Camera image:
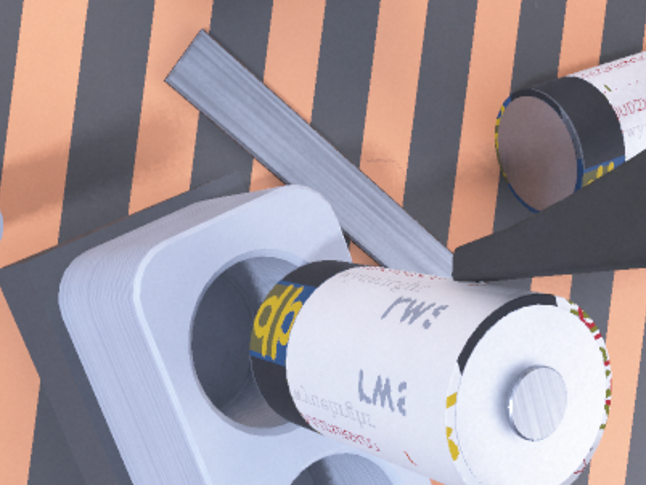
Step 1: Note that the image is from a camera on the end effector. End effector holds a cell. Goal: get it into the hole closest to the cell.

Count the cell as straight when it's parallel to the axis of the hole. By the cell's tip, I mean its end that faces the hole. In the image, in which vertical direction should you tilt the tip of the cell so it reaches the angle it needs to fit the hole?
Down

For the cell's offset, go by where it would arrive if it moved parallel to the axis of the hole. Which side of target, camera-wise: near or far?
Far.

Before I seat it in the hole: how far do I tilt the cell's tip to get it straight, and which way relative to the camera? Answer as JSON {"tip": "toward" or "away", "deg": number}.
{"tip": "toward", "deg": 4}

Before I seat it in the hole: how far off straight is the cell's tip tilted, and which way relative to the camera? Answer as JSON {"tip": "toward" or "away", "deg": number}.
{"tip": "away", "deg": 4}
